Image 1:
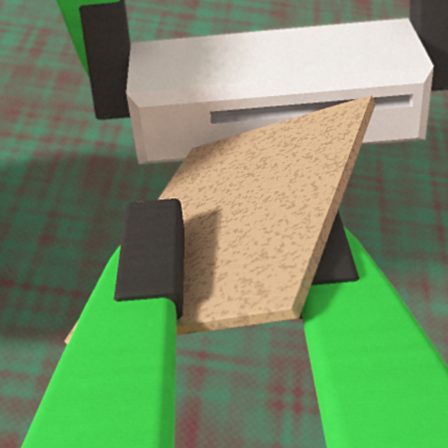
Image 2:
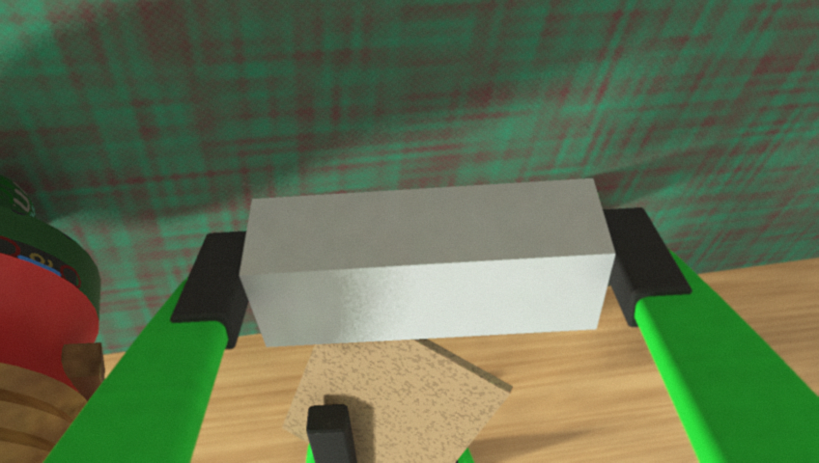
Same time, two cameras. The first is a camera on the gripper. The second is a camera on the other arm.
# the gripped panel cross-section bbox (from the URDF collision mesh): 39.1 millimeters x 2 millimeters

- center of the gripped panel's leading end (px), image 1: (278,127)
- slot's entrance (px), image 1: (311,109)
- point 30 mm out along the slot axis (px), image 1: (335,204)
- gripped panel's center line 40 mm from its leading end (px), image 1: (206,262)
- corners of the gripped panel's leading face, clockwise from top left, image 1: (192,147), (371,94), (375,103), (197,155)
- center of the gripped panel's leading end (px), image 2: (423,340)
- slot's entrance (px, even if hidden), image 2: (460,316)
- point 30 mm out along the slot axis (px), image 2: (460,394)
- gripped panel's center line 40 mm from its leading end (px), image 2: (367,436)
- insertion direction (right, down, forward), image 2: [-0.06, -0.67, -0.74]
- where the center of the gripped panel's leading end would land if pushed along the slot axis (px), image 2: (422,321)
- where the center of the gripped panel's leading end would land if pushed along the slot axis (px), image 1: (274,109)

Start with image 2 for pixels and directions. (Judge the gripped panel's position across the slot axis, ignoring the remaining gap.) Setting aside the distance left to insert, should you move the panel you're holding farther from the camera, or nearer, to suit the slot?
Farther

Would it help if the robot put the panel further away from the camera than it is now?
Yes

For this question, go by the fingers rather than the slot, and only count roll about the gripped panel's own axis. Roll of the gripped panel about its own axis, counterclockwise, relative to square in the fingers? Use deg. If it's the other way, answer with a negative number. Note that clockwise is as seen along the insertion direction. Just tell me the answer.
+24

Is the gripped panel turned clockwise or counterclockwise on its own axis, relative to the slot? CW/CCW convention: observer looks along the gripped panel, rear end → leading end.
counterclockwise

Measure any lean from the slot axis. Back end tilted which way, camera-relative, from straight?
Toward the camera.

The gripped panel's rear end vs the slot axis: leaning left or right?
left

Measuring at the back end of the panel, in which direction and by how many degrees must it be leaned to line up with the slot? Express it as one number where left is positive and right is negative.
-21°
